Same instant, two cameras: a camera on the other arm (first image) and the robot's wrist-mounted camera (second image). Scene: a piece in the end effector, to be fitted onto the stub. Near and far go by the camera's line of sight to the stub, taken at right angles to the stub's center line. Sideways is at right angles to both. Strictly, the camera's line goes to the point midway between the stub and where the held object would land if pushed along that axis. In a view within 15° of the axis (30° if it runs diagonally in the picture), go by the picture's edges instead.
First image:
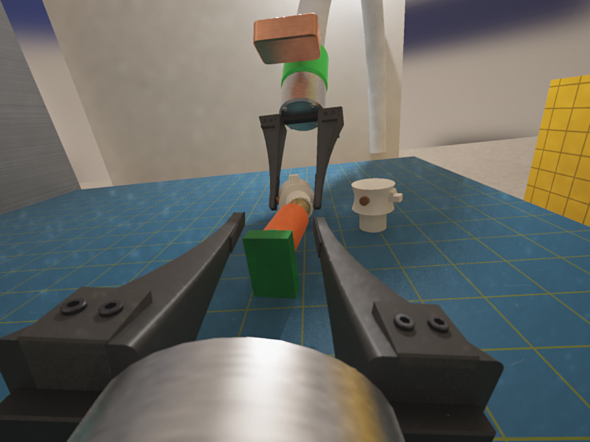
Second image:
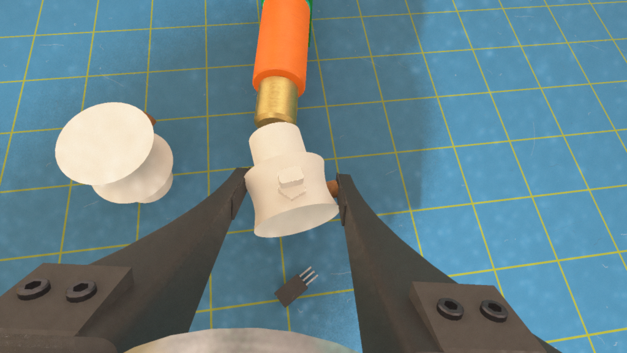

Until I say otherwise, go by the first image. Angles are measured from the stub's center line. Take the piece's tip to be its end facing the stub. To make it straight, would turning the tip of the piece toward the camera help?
No
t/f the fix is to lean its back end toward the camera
true
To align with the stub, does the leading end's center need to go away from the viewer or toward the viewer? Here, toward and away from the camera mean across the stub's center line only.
Toward
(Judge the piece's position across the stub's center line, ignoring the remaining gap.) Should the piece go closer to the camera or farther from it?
Closer
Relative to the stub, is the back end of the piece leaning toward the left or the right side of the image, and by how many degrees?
Toward the left side, 16 degrees
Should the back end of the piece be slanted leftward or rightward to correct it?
It should be slanted rightward.
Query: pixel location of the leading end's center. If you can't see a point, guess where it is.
[300, 209]
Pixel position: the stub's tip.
[298, 208]
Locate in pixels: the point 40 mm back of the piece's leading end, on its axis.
[295, 196]
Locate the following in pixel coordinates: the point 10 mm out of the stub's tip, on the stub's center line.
[301, 204]
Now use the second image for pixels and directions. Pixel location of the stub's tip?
[274, 127]
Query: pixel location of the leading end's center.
[274, 137]
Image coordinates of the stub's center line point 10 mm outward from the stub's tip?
[272, 144]
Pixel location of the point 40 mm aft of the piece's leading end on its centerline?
[294, 210]
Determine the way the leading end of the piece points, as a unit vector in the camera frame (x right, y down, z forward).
[-0.27, -0.88, 0.38]
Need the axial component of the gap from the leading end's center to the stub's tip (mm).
4.2 mm
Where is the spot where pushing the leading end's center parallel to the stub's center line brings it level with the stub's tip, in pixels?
[275, 130]
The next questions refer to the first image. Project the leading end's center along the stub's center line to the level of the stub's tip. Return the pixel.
[299, 210]
